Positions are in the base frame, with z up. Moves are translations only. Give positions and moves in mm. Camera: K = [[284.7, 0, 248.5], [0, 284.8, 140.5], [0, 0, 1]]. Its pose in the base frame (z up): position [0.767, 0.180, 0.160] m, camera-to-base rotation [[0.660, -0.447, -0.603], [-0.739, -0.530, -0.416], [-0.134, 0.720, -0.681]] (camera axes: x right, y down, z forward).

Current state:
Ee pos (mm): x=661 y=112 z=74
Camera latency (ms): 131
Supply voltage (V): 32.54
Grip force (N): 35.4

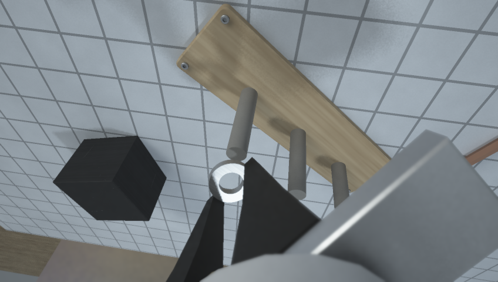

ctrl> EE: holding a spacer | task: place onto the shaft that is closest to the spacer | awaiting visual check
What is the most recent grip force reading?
35.4 N
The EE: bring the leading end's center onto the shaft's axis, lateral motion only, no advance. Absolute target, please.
x=665 y=114 z=74
